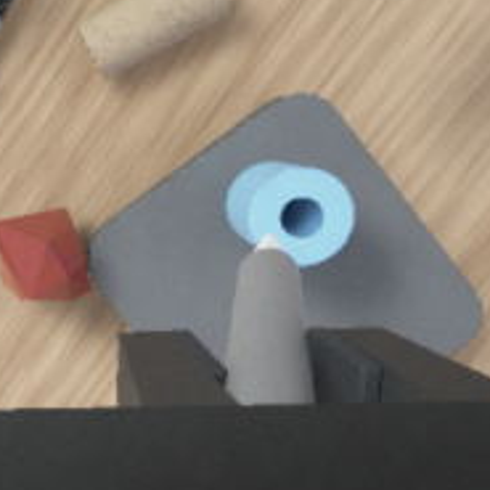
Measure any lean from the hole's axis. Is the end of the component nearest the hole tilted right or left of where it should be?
right

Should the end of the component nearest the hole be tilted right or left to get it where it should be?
left

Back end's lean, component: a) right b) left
b

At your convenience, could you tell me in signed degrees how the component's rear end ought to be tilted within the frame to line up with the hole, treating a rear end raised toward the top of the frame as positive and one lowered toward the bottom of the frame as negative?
+4.6°

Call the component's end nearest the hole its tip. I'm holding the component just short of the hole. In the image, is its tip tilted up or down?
Up

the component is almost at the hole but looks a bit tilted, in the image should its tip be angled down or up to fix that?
its tip should be angled down.

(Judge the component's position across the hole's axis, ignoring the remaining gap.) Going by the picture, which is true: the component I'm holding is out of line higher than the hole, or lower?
lower

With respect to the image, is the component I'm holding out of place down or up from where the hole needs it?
down

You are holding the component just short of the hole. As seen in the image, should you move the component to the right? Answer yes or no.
Yes

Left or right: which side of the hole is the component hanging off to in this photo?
left

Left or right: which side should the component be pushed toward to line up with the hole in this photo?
right
